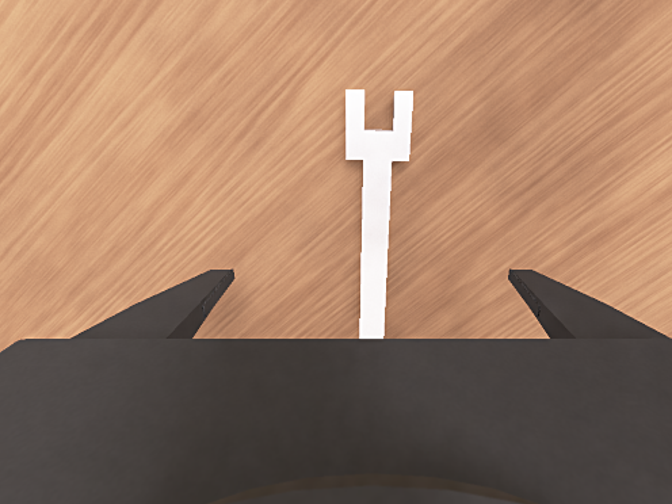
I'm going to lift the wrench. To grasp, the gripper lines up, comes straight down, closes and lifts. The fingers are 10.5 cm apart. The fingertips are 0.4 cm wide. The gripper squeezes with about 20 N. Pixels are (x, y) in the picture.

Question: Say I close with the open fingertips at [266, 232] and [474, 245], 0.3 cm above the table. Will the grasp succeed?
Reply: Yes.
